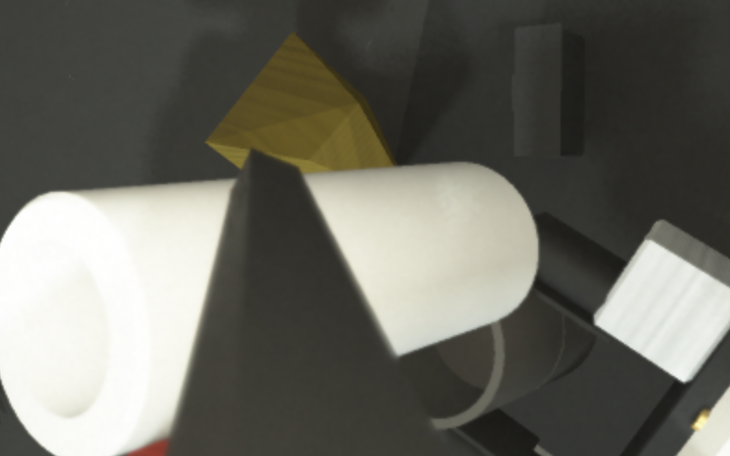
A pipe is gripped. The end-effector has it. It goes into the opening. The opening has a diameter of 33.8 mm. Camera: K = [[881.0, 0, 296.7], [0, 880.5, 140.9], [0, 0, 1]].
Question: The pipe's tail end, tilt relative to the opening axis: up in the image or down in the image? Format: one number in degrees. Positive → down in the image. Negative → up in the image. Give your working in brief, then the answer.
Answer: Tip at [462, 243]
50 mm back along its center line: [295, 278]
If it were straight, that would be at [299, 271]
The difference has a component of 5.9 px down in the image
At about 6.49 px/mm, that's 5.9 / 6.49 = 0.9 mm
Its tail end leans asin(0.9 / 50) = 1° that way, so its tip points up in the image
Final answer: +1
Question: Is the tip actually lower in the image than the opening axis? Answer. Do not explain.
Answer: No
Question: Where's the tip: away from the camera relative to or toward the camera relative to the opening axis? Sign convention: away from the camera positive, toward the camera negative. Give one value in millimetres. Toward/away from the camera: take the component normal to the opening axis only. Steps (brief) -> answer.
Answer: Tip at [462, 243], opening at [425, 340]
Gap along the axis ≈ 10.2 mm
Pushed straight in, it lands at [487, 239]
Its miss has a component of 87.3 px toward the camera
Scale that way ≈ 4.03 px/mm
Offset = 87.3 / 4.03 = 21.7 mm
Final answer: -21.7
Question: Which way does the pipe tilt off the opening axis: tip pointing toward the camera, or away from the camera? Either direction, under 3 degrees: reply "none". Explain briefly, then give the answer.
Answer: If it were straight, the pipe would be seen about 31° from end-on
It's seen about 32° from end-on
Its tail end leans 32 - 31 = 1° away from the camera, so its tip points toward the camera
Final answer: none
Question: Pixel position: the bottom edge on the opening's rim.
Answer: [445, 418]
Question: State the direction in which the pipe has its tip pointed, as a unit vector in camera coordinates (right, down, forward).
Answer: [0.66, -0.02, 0.75]
